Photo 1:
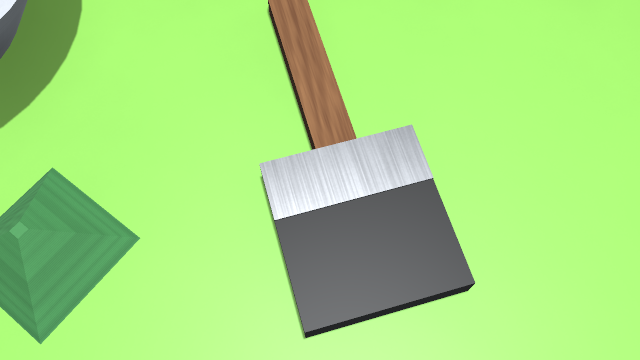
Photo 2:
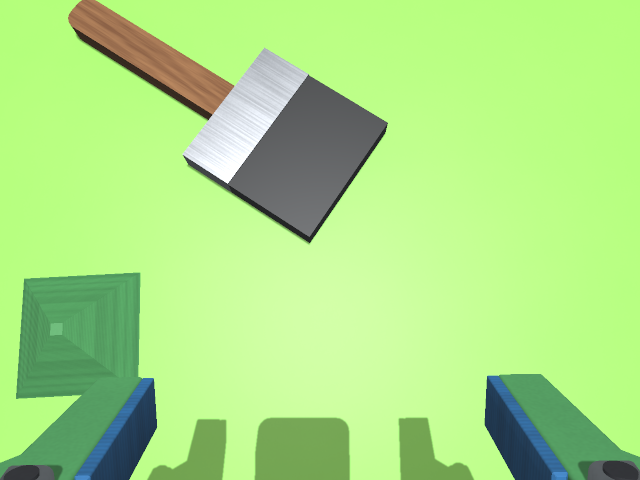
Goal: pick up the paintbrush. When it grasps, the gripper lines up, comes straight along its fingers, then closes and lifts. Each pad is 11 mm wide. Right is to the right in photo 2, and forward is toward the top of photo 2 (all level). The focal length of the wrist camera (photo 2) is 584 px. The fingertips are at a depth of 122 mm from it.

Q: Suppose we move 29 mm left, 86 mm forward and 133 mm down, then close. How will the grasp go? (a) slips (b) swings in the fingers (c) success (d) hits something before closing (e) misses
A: d
